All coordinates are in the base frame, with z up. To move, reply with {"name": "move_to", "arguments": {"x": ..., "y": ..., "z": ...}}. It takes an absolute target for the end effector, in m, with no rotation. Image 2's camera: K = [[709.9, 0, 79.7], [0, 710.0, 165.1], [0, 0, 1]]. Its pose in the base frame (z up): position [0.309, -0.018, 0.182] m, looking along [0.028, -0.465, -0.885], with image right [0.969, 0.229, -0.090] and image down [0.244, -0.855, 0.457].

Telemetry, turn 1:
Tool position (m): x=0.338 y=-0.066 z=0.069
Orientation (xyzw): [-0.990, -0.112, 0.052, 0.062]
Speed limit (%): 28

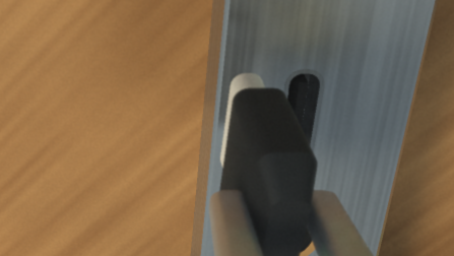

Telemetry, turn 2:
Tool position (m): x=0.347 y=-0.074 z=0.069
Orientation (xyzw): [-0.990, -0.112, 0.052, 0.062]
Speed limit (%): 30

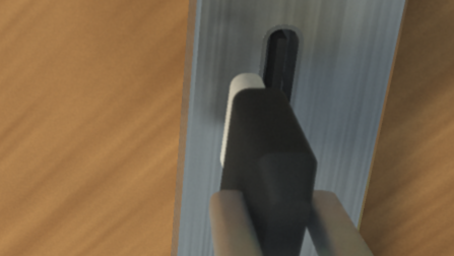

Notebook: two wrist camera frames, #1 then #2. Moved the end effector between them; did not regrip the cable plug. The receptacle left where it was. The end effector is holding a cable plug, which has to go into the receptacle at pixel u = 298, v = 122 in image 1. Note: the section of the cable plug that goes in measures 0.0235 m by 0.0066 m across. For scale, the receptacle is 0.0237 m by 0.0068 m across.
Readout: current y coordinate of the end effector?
-0.074 m
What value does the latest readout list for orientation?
[-0.990, -0.112, 0.052, 0.062]
